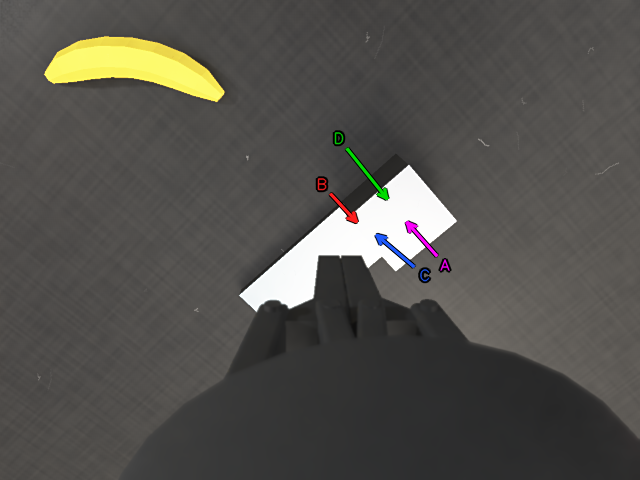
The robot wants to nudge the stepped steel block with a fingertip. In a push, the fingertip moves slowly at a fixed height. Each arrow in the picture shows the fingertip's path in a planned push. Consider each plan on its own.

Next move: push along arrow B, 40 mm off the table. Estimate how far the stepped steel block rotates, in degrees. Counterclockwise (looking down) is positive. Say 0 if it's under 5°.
0

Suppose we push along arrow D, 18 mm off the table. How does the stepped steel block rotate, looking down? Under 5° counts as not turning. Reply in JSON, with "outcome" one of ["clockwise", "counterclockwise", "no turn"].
{"outcome": "clockwise"}
